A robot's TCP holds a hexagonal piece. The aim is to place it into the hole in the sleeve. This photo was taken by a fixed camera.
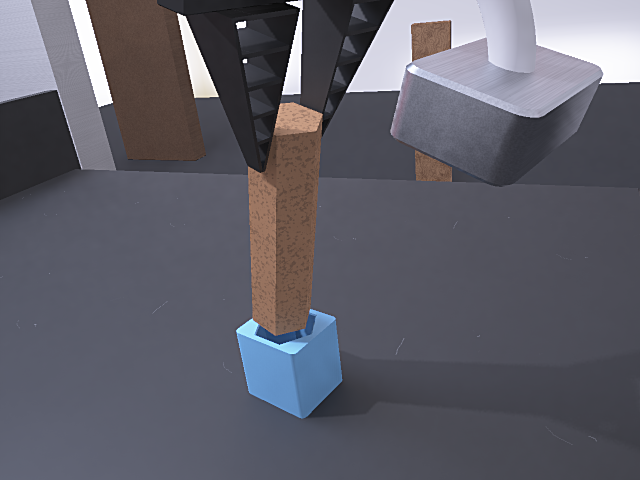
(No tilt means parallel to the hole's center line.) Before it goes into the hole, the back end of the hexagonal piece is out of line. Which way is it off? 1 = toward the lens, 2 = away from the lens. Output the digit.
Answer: 1
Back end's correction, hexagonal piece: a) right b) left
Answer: b
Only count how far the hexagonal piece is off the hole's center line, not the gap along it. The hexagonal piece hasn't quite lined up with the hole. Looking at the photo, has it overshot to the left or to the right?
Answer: It has overshot to the left.
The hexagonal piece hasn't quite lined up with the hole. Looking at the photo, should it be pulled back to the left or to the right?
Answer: It should be pulled back to the right.
